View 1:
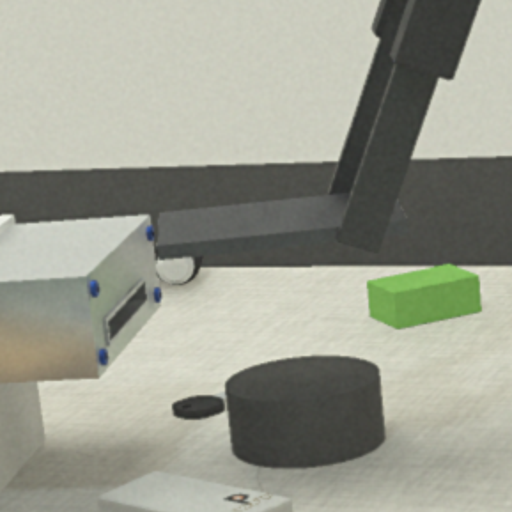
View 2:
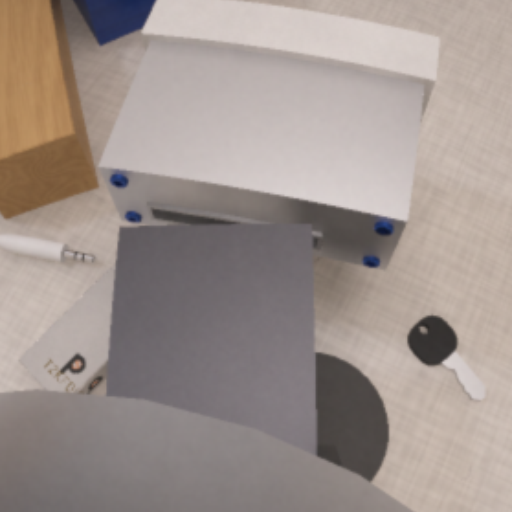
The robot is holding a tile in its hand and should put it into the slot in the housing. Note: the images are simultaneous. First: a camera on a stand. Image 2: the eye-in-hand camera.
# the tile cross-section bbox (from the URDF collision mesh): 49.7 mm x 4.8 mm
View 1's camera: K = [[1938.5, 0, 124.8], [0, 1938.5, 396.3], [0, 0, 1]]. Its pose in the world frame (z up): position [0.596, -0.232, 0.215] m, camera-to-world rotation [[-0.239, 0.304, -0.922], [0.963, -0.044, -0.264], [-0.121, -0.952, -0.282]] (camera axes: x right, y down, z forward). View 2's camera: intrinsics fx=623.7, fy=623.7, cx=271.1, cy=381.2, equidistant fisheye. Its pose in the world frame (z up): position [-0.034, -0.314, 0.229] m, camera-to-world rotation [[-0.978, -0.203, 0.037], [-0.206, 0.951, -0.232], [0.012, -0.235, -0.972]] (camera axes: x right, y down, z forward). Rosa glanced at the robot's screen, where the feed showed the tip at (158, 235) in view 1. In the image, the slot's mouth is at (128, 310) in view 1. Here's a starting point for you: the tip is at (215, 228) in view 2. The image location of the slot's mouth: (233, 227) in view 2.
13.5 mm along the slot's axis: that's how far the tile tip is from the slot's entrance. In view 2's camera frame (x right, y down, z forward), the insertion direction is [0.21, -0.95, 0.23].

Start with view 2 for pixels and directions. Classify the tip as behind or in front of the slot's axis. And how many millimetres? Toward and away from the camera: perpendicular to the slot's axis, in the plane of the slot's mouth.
In front, 24.0 mm

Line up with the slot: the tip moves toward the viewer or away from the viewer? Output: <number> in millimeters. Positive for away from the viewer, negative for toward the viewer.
24.0

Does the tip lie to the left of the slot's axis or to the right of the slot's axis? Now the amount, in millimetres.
Left, 4.8 mm
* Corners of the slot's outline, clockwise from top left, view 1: (144, 281), (147, 299), (110, 341), (107, 321)
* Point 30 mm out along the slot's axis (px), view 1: (216, 305)
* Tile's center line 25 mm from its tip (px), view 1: (235, 227)
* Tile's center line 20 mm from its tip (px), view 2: (212, 300)
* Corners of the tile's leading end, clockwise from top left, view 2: (119, 226), (312, 223), (311, 232), (123, 234)
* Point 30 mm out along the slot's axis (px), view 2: (209, 318)
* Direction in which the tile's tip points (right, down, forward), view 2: [0.00, -0.97, 0.23]
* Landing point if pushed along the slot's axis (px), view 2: (227, 184)
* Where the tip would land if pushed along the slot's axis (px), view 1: (118, 238)

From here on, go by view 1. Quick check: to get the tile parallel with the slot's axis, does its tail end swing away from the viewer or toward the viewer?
Toward

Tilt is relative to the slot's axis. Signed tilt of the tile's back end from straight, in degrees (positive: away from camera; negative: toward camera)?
+12°
